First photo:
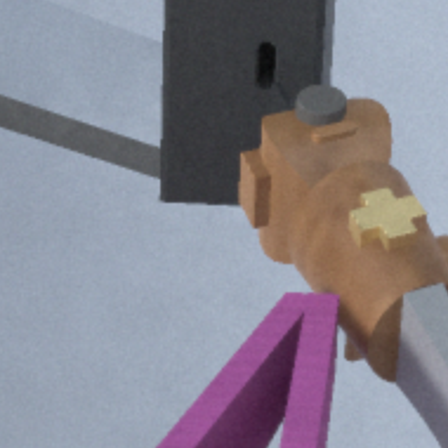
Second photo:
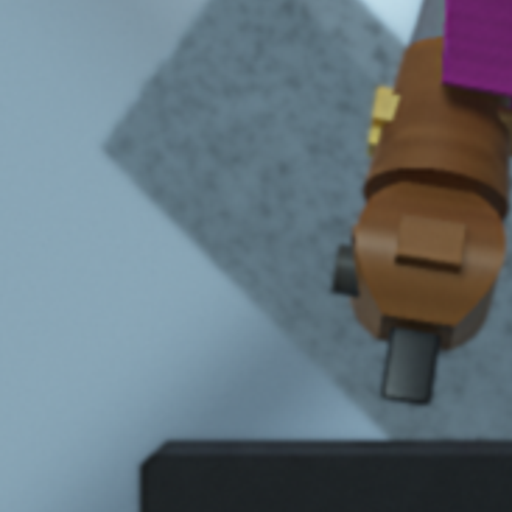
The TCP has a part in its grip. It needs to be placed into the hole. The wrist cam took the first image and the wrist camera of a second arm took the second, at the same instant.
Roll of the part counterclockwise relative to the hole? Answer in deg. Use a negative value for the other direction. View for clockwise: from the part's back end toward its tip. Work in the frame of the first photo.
+1
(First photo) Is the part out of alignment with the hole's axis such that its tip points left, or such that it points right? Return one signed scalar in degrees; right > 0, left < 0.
-28
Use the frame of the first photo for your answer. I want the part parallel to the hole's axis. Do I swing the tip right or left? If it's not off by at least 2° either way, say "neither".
right
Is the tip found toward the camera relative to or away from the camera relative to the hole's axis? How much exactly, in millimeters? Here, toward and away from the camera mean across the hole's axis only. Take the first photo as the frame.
away, 1 mm
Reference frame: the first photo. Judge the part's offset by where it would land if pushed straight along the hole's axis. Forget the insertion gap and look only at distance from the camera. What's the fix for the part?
Move it toward the camera.
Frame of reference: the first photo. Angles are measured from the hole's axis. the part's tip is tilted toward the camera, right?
yes
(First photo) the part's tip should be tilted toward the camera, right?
no
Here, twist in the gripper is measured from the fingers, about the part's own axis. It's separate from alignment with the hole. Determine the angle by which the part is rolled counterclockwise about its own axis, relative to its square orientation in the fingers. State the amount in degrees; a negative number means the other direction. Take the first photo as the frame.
-1
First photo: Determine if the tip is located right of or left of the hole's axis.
right
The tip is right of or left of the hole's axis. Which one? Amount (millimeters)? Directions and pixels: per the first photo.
right, 2 mm
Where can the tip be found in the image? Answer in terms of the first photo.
(275, 100)
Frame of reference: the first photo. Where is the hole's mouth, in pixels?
(266, 67)
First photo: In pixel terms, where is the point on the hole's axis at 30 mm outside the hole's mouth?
(215, 252)
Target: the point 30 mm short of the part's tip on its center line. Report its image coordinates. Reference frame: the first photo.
(420, 335)
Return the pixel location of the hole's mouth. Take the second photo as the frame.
(384, 443)
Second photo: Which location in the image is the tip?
(405, 400)
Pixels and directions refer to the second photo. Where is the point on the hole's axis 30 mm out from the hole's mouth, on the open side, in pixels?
(384, 38)
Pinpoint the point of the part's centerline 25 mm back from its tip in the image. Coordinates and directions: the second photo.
(448, 116)
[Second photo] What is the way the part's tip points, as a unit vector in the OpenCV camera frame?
[-0.15, 0.92, -0.37]
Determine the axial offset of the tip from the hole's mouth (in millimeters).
3 mm
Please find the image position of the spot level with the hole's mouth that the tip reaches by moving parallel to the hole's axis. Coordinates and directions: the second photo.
(405, 442)
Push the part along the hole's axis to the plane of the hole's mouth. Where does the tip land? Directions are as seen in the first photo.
(279, 84)
